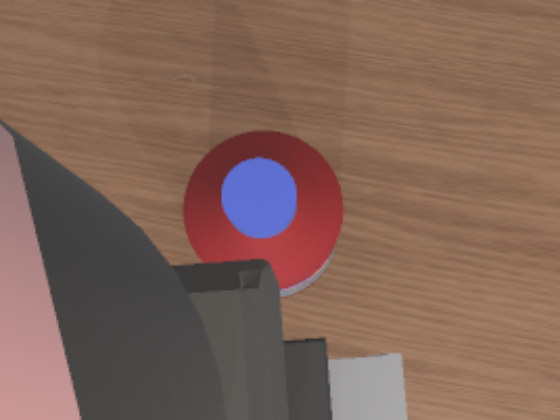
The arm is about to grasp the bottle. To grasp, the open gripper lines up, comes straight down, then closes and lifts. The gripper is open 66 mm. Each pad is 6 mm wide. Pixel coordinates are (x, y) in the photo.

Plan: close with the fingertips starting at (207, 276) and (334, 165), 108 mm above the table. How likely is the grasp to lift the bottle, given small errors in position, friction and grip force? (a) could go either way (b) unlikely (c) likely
a
